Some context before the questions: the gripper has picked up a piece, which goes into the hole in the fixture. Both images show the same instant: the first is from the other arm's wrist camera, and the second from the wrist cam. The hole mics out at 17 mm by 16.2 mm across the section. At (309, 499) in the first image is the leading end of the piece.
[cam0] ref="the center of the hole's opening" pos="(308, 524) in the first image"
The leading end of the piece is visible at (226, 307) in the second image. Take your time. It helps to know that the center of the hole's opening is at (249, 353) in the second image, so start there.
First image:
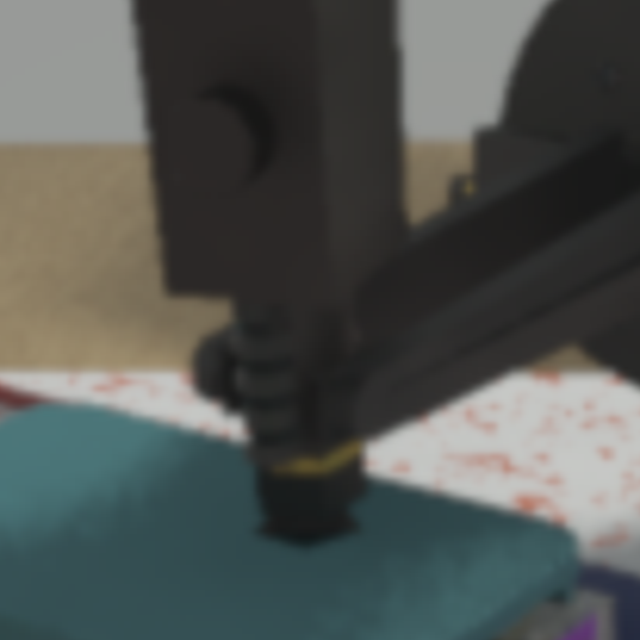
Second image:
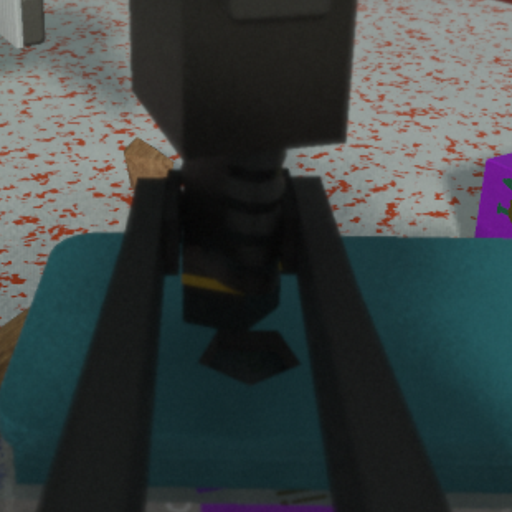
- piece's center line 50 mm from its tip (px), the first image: (282, 142)
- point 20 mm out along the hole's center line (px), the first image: (298, 396)
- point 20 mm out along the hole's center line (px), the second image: (252, 246)
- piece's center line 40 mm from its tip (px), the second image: (231, 75)
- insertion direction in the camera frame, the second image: [-0.01, 0.90, 0.43]
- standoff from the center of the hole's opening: 6 mm
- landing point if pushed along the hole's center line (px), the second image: (225, 340)
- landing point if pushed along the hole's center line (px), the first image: (312, 539)
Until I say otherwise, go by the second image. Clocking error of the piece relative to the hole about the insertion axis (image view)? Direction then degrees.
CCW 18 deg
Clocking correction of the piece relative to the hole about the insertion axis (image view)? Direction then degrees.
CW 18 deg
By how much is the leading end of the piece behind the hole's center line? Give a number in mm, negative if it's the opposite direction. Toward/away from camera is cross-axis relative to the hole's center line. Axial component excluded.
4
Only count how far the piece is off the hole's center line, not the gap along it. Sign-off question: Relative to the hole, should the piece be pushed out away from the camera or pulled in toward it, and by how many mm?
In toward the camera, 4 mm
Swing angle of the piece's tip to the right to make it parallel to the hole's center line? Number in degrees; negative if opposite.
0
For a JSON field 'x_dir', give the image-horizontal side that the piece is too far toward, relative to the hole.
left
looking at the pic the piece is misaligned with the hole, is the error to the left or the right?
to the left
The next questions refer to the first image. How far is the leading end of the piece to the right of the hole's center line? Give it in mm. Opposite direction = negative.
0
